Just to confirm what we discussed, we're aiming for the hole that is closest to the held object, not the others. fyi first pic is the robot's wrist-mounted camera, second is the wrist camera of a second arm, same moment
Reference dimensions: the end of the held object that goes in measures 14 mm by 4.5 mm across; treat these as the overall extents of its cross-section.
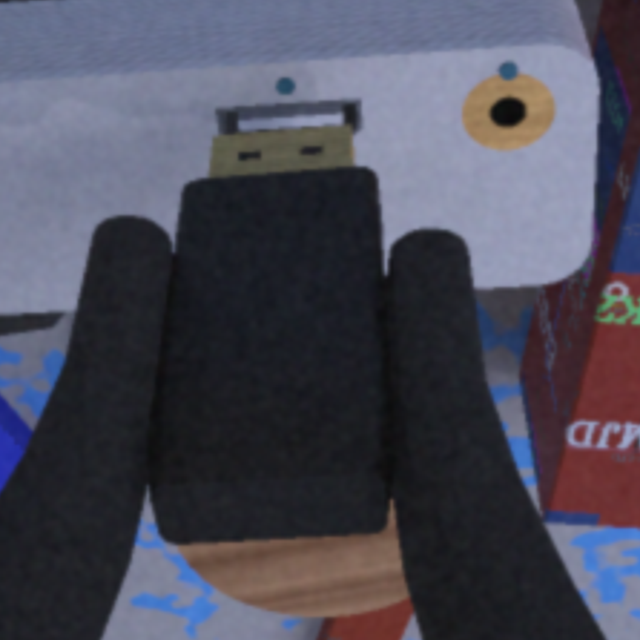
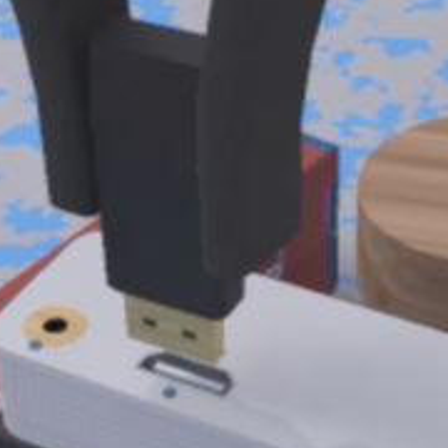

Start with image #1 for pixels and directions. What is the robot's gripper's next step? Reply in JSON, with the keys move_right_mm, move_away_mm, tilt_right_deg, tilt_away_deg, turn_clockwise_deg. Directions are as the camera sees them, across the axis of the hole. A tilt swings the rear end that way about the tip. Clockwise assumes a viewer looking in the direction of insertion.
{"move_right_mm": 0.5, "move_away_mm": 2.3, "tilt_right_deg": 0, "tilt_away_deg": 0, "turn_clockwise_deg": 1}
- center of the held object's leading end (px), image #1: (284, 147)
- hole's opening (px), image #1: (290, 126)
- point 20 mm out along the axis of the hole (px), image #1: (286, 244)
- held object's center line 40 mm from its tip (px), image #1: (272, 441)
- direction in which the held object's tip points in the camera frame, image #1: [0.03, -0.59, 0.81]
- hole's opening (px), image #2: (188, 372)
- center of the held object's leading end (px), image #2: (179, 343)
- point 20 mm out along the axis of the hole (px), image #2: (181, 258)
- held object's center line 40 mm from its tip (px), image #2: (161, 90)
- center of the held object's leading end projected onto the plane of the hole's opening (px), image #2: (181, 382)
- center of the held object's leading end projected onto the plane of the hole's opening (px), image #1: (286, 108)

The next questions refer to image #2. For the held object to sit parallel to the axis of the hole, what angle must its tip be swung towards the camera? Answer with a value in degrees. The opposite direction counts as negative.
0
